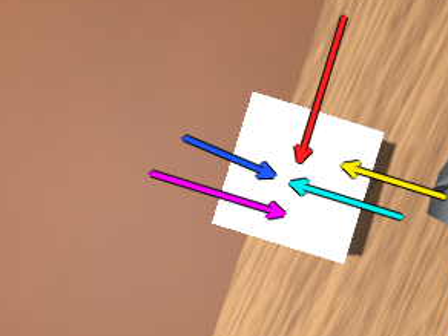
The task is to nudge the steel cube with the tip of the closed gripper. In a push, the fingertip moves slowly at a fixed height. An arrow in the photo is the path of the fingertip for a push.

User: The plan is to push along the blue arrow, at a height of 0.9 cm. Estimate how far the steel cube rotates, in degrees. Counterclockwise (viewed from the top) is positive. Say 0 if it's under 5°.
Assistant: 0
